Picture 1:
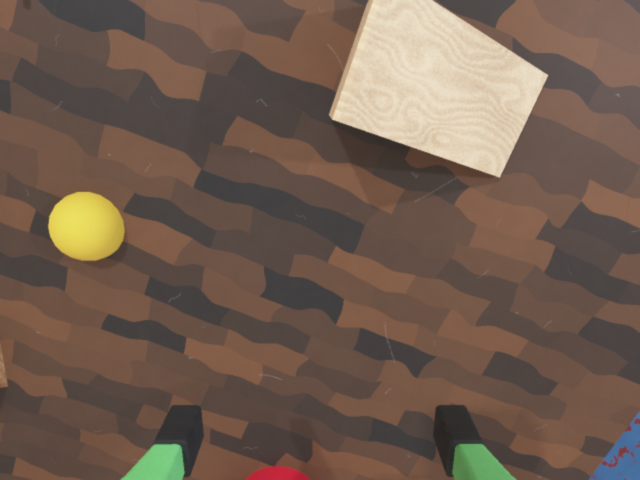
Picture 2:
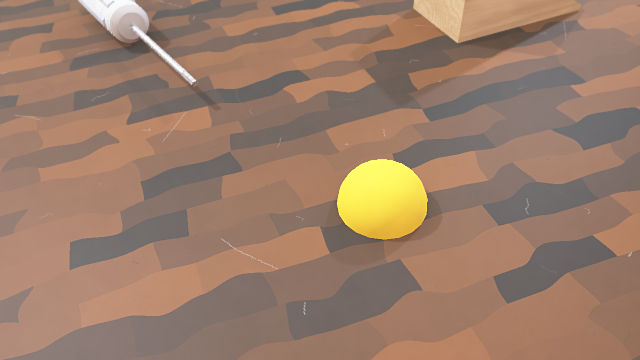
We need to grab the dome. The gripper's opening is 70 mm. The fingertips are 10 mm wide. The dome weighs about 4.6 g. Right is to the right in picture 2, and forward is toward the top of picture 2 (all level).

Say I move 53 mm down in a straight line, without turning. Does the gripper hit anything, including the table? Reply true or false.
false
